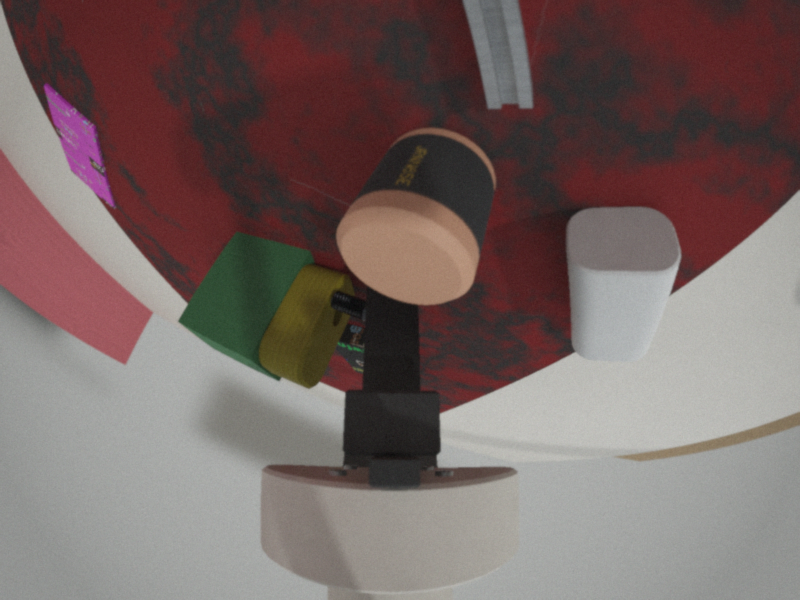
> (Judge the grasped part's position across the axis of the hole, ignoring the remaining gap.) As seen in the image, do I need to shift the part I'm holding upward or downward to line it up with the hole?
downward
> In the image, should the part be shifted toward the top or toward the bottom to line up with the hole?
Toward the bottom
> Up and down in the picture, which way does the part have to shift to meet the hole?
Down
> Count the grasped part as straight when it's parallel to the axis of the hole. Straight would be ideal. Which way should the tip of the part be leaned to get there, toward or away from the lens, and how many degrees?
Toward the lens, 5.8°
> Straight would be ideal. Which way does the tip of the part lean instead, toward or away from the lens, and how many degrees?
Away from the lens, 5.8°
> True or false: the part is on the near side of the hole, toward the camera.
True
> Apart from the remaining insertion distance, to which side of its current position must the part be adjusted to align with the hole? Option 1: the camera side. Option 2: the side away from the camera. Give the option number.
2
